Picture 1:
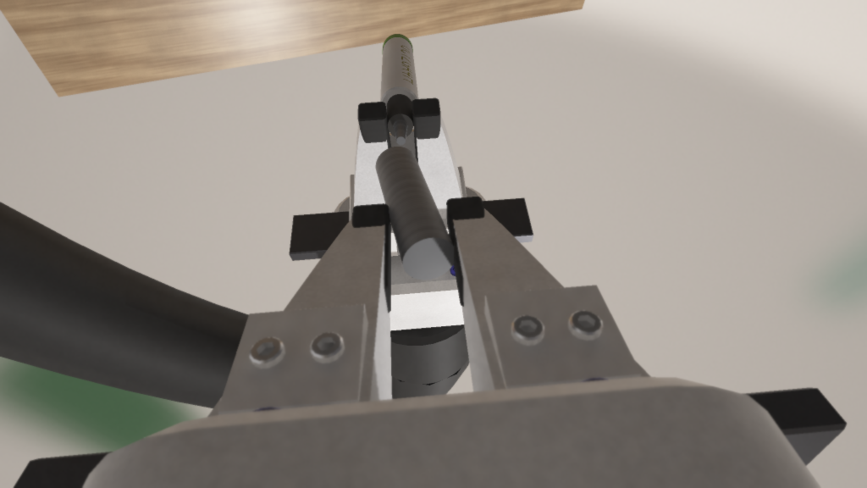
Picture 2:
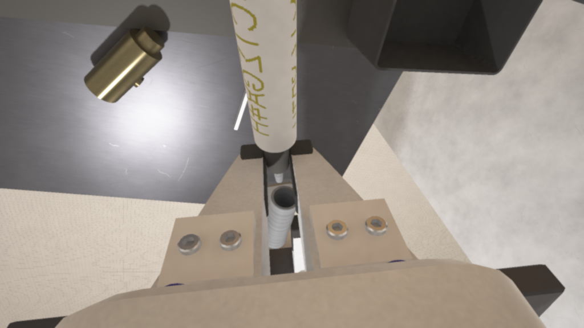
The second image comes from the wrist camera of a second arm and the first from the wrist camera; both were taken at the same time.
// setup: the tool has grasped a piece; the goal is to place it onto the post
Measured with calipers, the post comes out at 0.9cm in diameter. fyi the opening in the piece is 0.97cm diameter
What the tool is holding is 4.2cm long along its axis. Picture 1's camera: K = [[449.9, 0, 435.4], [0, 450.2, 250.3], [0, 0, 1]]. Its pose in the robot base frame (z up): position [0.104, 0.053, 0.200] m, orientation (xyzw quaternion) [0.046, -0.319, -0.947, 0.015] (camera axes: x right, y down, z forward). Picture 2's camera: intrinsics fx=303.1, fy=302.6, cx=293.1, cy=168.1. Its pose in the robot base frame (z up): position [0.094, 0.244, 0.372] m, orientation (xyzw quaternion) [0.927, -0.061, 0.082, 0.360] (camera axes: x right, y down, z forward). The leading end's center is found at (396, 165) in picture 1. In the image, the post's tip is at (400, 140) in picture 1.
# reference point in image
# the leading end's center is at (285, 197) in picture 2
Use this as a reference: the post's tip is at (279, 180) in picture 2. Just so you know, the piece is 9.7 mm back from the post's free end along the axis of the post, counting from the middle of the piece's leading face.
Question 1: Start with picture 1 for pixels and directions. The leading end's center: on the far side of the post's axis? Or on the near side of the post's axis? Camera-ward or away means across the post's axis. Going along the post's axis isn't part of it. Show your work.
Leading end at (396, 165), post at (400, 140)
Gap along the axis ≈ 9.7 mm
Pushed straight on, it lands at (395, 149)
Its miss has a component of 8.5 px to the far side
Scale that way ≈ 3.07 px/mm
Offset = 8.5 / 3.07 = 2.8 mm
=> far side
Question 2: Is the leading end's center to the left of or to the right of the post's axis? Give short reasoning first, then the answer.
Leading end at (396, 165), post at (400, 140)
Gap along the axis ≈ 9.7 mm
Pushed straight on, it lands at (395, 149)
Its miss has a component of 5.3 px left
Scale that way ≈ 3.34 px/mm
Offset = 5.3 / 3.34 = 1.6 mm
=> left
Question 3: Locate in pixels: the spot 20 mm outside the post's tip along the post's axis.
(402, 174)
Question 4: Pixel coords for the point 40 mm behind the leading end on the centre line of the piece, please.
(427, 253)
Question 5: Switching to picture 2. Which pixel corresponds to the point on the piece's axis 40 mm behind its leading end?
(275, 236)
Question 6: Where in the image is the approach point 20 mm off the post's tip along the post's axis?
(281, 203)
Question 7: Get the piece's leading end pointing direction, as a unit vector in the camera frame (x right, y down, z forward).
[0.15, -0.58, -0.80]
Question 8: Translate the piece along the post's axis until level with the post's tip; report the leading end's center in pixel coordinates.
(284, 185)
